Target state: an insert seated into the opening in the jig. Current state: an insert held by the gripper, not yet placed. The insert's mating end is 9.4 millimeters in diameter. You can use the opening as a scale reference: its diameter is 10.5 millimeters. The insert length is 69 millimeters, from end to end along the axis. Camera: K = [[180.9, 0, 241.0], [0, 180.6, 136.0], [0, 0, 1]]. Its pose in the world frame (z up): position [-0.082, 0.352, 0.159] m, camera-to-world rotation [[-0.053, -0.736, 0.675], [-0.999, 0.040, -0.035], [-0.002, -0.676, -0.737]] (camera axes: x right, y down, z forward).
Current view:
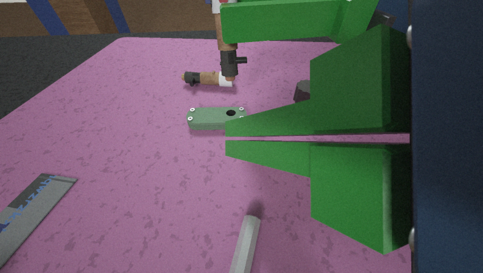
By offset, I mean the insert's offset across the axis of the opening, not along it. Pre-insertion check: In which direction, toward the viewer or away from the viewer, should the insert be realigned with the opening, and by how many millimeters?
Toward the viewer, 3.1 mm

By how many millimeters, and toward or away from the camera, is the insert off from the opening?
3.1 mm away from the camera.

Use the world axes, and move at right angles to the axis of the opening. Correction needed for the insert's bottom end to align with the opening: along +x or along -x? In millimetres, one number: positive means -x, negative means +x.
3.2

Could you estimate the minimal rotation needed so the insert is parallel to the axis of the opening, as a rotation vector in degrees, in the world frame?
[2, -12, 0]

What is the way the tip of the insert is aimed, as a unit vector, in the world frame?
[-0.21, -0.03, -0.98]

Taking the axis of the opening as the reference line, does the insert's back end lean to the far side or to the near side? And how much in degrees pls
12.2° to the far side

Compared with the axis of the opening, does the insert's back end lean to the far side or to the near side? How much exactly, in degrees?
12.2° to the far side

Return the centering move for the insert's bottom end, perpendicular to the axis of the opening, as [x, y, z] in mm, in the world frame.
[-3.2, 1.2, 0.0]

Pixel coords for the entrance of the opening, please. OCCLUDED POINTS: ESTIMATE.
[230, 112]

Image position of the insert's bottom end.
[230, 79]

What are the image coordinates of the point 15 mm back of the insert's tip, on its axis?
[229, 63]

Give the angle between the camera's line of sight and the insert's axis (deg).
72.2

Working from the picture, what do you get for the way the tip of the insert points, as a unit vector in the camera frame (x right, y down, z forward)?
[0.04, 0.81, 0.58]

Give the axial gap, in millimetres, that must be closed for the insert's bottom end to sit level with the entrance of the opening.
37.5 mm

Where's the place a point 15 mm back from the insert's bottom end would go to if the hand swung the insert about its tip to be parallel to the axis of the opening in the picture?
[229, 64]

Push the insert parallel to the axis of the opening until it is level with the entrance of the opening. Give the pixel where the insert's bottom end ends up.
[231, 111]
